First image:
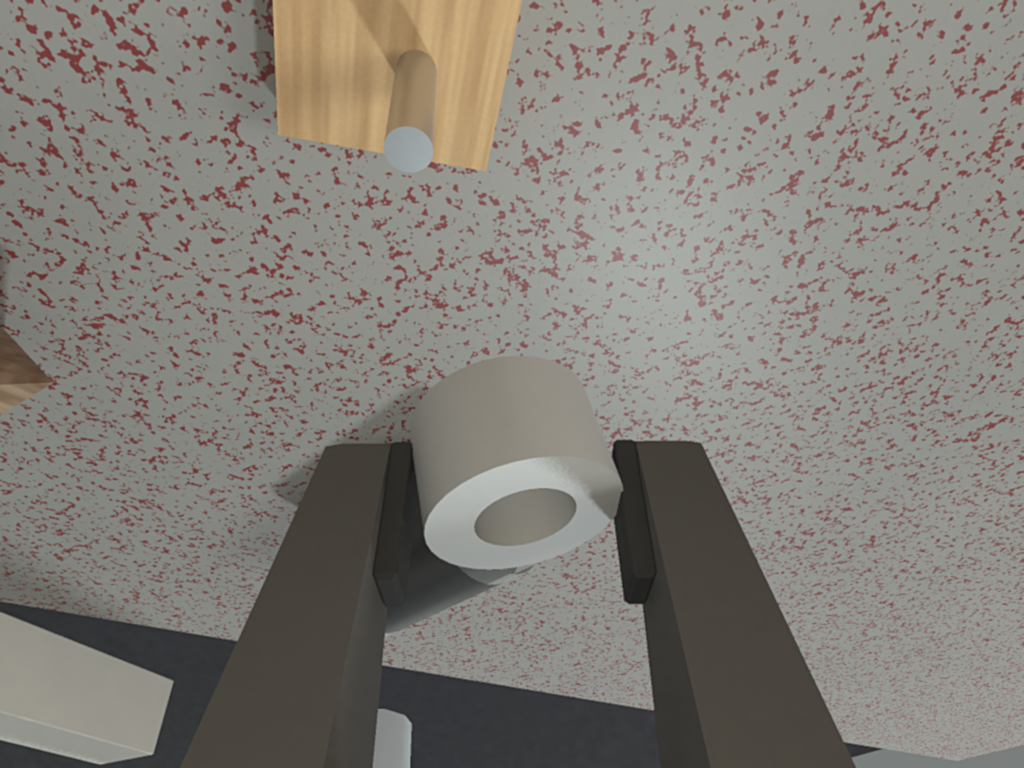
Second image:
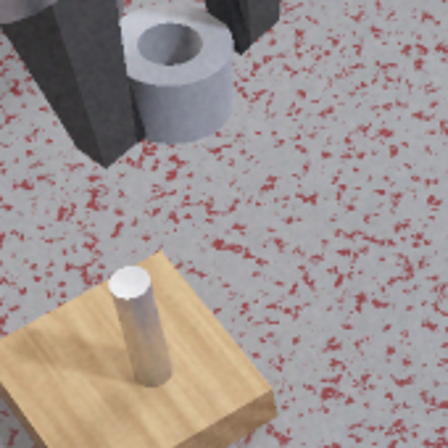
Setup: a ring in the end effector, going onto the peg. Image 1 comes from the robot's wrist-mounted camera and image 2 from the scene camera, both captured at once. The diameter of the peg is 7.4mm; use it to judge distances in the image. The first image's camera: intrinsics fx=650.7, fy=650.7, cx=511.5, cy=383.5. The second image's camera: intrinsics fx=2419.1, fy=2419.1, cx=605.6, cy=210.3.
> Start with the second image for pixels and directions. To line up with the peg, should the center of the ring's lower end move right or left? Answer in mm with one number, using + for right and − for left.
-14.4
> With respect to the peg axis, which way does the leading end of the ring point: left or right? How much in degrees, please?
Left, 7.6°
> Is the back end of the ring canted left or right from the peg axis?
Right
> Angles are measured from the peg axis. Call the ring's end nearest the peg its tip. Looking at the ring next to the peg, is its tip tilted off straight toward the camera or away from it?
Its tip is tilted off toward the camera.
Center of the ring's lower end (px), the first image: (499, 418)
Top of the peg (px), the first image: (408, 150)
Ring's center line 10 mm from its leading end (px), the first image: (518, 491)
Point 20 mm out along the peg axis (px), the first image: (400, 226)
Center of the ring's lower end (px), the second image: (172, 103)
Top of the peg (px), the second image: (129, 282)
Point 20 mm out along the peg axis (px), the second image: (111, 213)
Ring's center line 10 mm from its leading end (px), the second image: (170, 58)
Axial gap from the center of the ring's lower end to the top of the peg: 45.6 mm
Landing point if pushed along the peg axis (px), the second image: (209, 268)
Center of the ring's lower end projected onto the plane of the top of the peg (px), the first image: (487, 199)
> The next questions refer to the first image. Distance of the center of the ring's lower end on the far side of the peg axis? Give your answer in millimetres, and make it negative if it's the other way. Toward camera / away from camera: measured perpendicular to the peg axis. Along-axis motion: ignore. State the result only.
+7.7
